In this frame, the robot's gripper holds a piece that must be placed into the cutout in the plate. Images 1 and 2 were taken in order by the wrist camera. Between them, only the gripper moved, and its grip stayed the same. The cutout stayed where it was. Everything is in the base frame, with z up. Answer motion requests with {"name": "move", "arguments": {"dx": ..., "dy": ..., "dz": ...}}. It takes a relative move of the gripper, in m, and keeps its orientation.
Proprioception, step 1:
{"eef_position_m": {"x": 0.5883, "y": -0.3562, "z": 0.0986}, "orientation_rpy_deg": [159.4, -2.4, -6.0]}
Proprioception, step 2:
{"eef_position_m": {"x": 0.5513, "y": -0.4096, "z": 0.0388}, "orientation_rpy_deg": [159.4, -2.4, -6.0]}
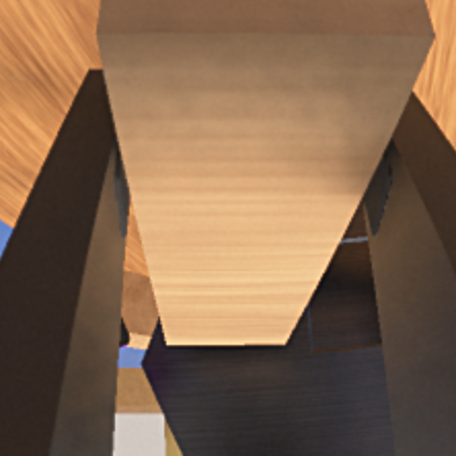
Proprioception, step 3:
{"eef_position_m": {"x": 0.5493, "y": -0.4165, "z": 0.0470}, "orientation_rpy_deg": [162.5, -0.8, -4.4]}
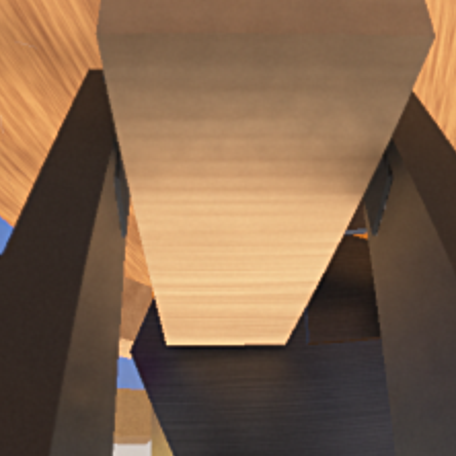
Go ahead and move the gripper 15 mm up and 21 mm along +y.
{"name": "move", "arguments": {"dx": 0.0000, "dy": 0.0210, "dz": 0.0150}}
